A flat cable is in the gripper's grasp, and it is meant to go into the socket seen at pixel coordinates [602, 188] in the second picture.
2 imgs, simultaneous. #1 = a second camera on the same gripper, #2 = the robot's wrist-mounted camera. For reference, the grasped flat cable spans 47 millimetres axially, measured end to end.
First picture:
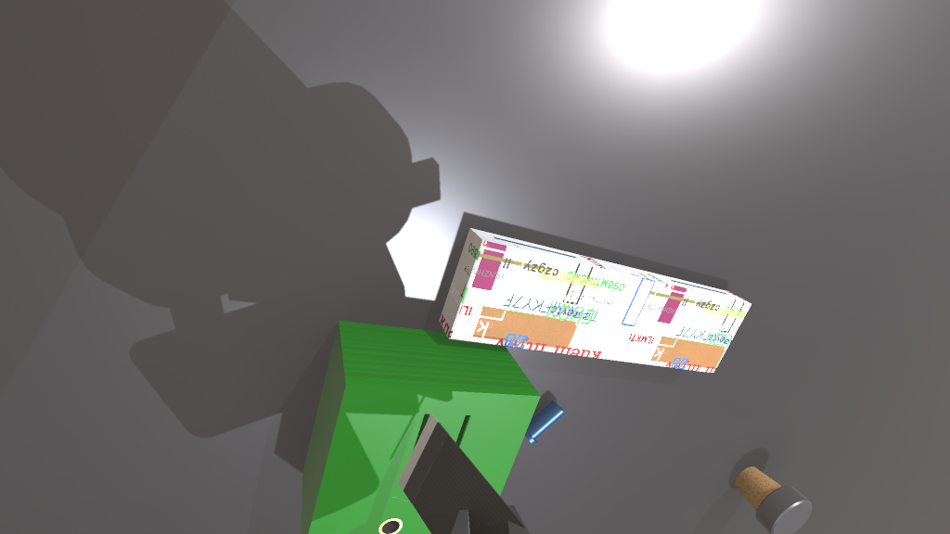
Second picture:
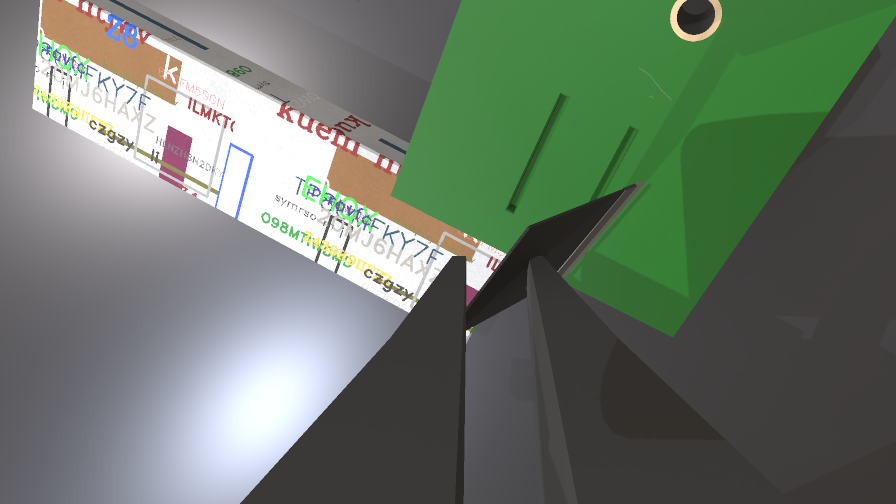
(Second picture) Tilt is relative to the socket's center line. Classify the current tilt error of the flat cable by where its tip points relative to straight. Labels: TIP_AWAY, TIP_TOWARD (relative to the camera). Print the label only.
TIP_AWAY

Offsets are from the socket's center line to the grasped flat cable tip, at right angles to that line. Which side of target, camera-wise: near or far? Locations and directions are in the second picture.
Far.

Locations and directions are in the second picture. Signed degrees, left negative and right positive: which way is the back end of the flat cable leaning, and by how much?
-19.5°

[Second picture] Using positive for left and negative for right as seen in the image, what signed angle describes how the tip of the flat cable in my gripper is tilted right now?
-19.5°

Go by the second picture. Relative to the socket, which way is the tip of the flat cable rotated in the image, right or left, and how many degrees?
Right, 19.5 degrees

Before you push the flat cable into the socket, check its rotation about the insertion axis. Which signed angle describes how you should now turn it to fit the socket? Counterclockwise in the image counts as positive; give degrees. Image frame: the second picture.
+10.0°

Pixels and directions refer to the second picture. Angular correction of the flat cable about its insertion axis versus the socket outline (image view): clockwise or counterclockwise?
counterclockwise

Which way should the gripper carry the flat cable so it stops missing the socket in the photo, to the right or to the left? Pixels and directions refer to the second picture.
It should carry it to the left.

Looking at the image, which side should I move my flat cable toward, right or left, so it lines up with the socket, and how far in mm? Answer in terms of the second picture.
Left, 3 mm

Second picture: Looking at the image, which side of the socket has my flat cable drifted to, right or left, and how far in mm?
Right, 3 mm
